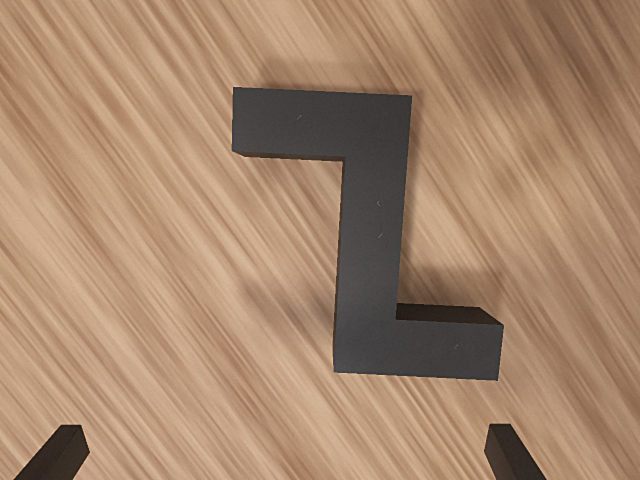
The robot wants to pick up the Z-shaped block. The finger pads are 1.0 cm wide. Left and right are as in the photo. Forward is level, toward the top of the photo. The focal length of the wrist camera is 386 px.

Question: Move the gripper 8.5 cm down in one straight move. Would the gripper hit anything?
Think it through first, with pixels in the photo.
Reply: Path of the gripper's tip: [285, 438] to [303, 323]
Height above the table: 8.6 cm to 0.1 cm
After 6.1 cm, a finger hits the Z-shaped block at [423, 353].
Answer: Yes.
